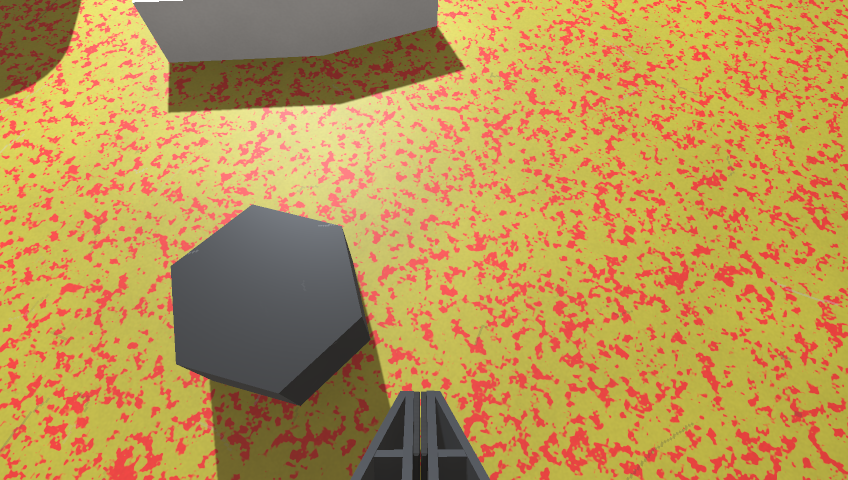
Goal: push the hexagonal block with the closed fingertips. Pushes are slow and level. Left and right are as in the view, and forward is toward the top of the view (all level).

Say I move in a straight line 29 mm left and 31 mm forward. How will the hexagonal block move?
It slides, and turns counterclockwise by about 30° (seen from above).
